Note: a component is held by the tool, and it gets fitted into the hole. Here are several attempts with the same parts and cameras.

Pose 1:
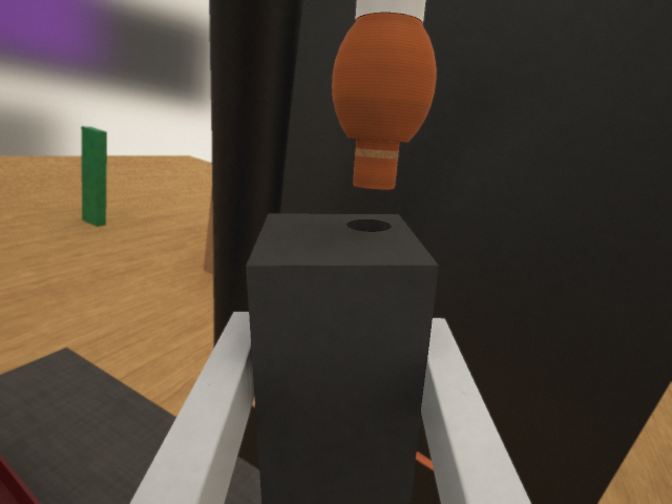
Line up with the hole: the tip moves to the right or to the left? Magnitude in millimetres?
1 mm left

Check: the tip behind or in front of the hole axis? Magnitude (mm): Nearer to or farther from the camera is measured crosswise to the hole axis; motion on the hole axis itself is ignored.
3 mm in front

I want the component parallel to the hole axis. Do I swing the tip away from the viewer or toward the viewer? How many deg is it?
5° away

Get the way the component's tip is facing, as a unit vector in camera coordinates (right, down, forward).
[-0.07, 0.96, 0.27]

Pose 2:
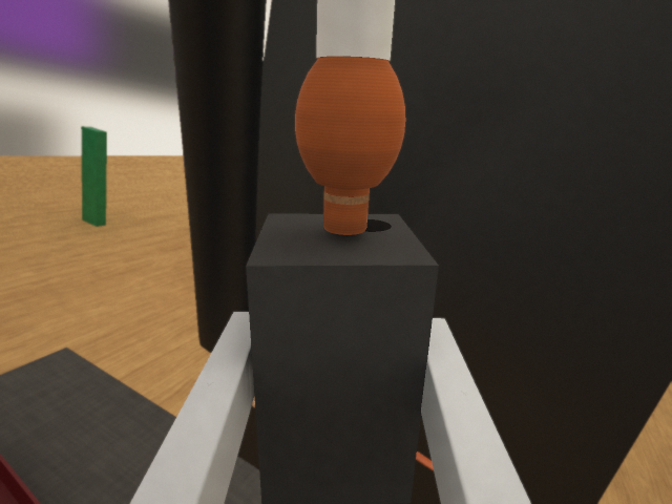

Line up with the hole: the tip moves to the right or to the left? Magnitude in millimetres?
5 mm right

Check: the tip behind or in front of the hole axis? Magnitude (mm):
9 mm in front

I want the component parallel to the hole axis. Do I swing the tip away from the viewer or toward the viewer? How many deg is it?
2° toward

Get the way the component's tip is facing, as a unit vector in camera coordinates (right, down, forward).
[-0.04, 0.93, 0.37]

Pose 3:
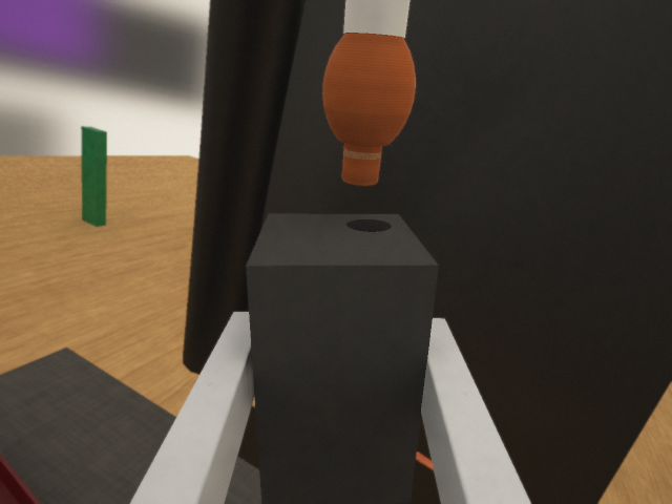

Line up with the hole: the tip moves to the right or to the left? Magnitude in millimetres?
3 mm right

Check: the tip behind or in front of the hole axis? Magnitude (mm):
10 mm behind

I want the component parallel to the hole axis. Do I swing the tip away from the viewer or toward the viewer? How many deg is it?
6° toward

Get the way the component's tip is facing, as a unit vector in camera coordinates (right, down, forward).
[-0.07, 0.89, 0.44]

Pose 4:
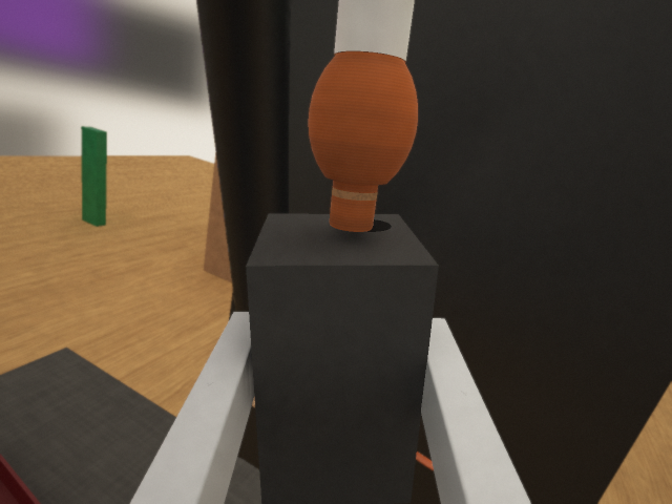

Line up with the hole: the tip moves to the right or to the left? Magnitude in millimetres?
4 mm right

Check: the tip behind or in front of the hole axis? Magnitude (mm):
10 mm in front

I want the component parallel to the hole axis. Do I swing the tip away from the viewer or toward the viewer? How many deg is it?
3° away

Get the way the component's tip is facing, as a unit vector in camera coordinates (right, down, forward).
[-0.10, 0.95, 0.30]

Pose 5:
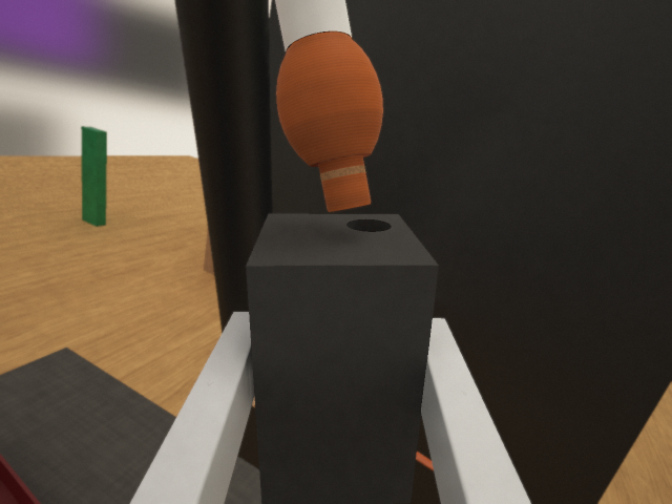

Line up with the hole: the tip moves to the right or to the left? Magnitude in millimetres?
4 mm right

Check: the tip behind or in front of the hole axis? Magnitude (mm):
9 mm in front

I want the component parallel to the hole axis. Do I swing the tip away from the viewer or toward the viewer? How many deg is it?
12° away

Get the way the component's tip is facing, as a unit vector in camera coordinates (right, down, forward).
[0.19, 0.97, 0.13]

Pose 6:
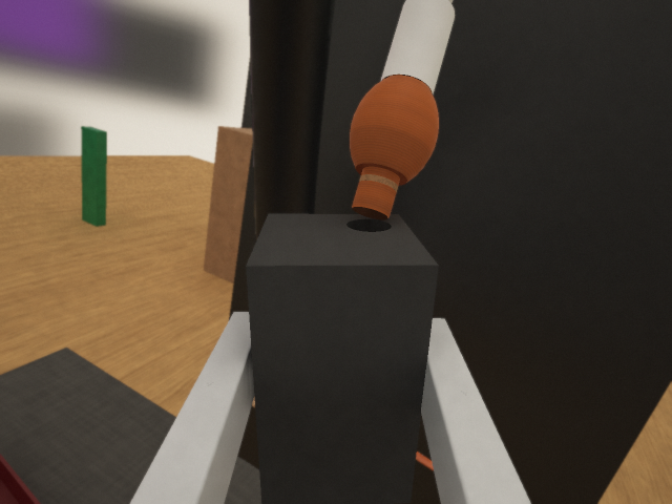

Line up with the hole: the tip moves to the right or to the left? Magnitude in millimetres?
0 mm

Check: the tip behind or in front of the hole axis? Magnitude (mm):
2 mm behind

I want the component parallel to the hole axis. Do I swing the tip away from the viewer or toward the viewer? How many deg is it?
29° away

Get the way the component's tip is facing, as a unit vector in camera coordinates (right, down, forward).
[-0.28, 0.95, -0.12]
